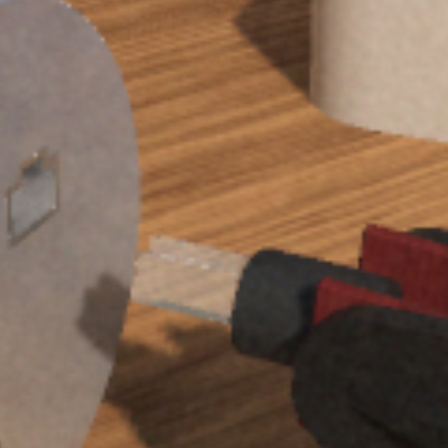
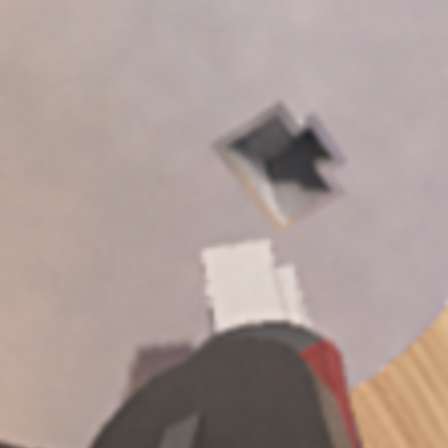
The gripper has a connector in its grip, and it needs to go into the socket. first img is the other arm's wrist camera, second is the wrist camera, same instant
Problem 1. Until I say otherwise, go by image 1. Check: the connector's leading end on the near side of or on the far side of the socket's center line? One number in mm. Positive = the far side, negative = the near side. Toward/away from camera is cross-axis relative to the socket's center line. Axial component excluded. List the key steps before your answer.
Image 1: leading end at (151, 276), socket at (33, 200)
Image 2: leading end at (240, 292), socket at (279, 169)
Let g be the gap along the axis, d the offset away from image 1's camera, and s the offset downward in image 1
s ≈ 6.6 mm
In image 1 it looks 17.8 mm out along the axis: 0.88 g + 0.47 d - 0.01 s = 17.8
In image 2 it looks 10.7 mm out along the axis: 0.48 g + 0.85 d - 0.22 s = 10.7
Solving: g = 18.1 mm, d = 4.1 mm
Answer: +4.1
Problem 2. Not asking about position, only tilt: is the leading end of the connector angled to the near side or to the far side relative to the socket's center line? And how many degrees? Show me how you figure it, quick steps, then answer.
If it were straight, the connector would be seen about 66° from end-on
It's seen about 66° from end-on
Its rear end leans 66 - 66 = 0°
Answer: 0 deg
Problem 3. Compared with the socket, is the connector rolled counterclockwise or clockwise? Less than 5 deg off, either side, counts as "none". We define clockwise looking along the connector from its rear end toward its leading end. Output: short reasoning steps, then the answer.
Across its leading end, its midline runs from (144, 307) to (157, 244)
Matched to the socket, that would run from (151, 304) to (150, 247)
So it's rolled about 27° clockwise
Answer: Clockwise
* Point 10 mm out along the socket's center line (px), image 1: (97, 214)
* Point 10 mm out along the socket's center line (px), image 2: (292, 212)
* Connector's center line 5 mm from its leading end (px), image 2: (246, 319)
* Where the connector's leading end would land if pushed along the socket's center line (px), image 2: (221, 206)
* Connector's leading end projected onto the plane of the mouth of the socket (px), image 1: (36, 249)
